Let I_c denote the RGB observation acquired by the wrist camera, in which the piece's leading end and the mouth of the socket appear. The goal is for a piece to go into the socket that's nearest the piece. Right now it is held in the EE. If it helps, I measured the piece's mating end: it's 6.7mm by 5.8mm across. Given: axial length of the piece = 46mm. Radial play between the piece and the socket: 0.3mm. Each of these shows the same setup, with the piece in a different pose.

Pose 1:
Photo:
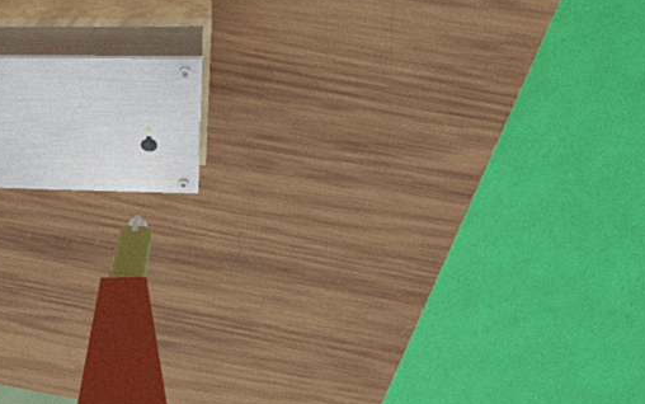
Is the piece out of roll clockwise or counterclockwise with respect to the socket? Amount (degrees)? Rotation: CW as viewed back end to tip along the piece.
1 degree clockwise

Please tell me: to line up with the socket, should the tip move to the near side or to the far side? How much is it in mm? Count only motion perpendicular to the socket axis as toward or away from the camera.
10.0 mm to the far side

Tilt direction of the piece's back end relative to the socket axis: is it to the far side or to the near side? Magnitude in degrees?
13 degrees to the near side
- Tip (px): (137, 226)

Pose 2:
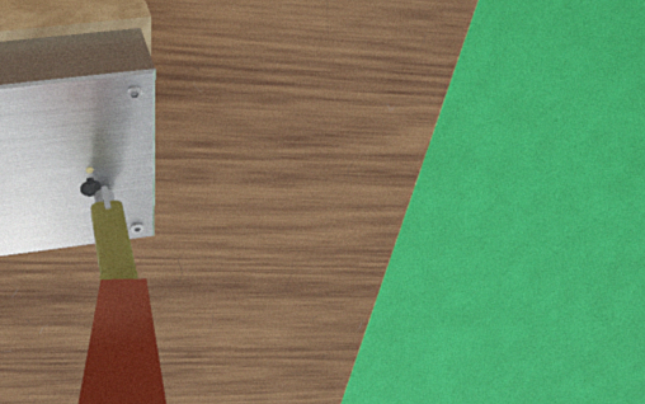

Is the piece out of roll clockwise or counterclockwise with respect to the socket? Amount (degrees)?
2 degrees clockwise

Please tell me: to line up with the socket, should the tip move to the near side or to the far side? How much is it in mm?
1.9 mm to the near side

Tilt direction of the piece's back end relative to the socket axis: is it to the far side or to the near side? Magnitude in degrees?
2 degrees to the far side
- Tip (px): (104, 195)

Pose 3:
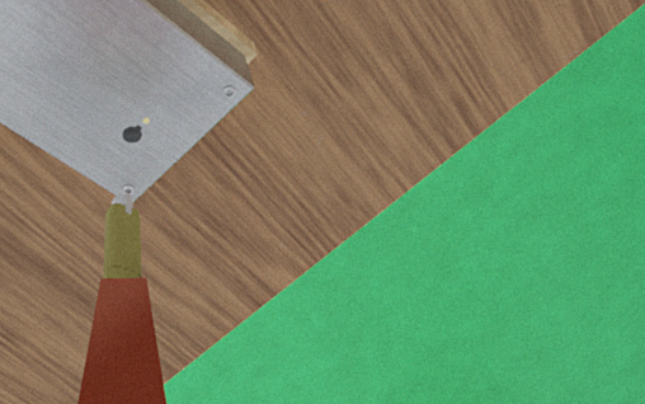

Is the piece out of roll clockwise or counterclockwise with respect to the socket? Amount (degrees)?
12 degrees counterclockwise

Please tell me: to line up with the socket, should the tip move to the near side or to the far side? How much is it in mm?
3.8 mm to the near side

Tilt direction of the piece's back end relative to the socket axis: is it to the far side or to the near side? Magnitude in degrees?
2 degrees to the far side
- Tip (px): (122, 201)
